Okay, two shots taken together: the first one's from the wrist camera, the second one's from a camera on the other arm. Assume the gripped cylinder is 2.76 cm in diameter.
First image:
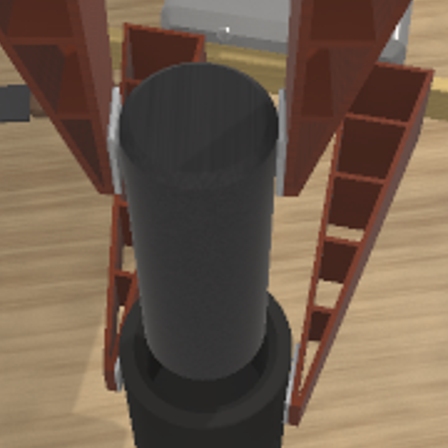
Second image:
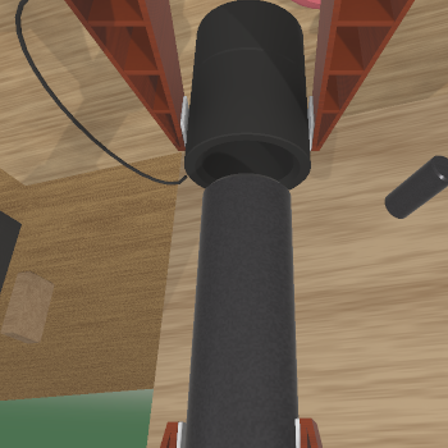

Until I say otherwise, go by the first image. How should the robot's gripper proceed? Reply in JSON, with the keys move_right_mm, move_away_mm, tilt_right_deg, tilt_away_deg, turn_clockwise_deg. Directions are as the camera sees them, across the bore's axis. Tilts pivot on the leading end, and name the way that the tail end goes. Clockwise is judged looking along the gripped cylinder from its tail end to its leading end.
{"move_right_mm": 0.0, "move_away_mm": -0.1, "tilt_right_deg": 0, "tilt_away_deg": 0, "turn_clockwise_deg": 0}
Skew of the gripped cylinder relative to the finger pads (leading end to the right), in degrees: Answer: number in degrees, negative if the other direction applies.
0
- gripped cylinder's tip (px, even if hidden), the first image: (205, 326)
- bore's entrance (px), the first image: (205, 343)
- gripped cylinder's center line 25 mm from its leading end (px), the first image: (203, 272)
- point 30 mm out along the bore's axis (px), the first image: (203, 280)
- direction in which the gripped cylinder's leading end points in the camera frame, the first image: [-0.01, 0.62, 0.78]
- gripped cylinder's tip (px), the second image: (247, 192)
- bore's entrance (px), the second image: (247, 169)
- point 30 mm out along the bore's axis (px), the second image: (246, 258)
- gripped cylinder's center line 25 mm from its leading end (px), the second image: (245, 269)
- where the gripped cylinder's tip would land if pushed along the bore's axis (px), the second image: (247, 169)
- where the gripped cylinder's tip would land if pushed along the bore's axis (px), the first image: (205, 343)
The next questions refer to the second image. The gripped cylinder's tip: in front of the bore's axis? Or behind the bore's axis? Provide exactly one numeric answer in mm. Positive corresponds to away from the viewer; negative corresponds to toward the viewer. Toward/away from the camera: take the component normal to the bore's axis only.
-0.1
